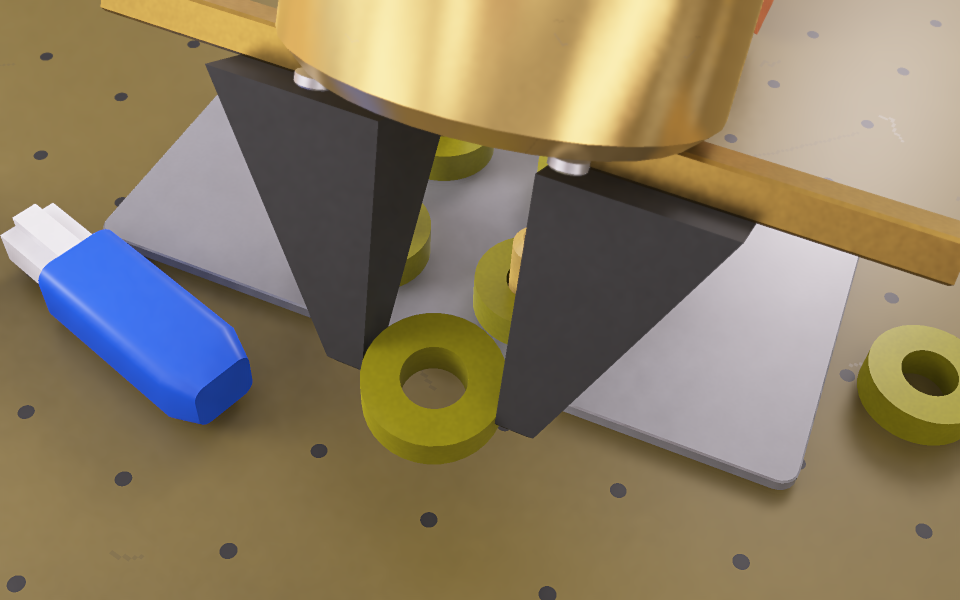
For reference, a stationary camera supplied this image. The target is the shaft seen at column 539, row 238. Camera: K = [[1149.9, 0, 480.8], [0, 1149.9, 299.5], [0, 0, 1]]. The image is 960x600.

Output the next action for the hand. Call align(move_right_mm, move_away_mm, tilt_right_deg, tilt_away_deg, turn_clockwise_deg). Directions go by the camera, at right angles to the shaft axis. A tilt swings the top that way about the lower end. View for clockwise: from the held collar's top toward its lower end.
align(15.1, 38.4, -1, 9, 0)
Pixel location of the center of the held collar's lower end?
[433, 398]
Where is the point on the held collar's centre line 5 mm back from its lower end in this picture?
[434, 383]
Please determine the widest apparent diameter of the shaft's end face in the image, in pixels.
32
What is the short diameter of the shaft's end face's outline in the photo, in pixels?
24
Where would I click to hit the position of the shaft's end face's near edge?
[538, 250]
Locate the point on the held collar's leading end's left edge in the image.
[362, 391]
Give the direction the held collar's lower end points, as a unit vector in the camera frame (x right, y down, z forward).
[-0.05, 0.50, 0.86]
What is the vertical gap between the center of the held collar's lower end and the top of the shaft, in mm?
3.3
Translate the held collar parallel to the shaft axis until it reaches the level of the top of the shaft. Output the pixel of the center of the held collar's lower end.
[433, 410]
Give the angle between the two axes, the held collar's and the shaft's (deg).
10
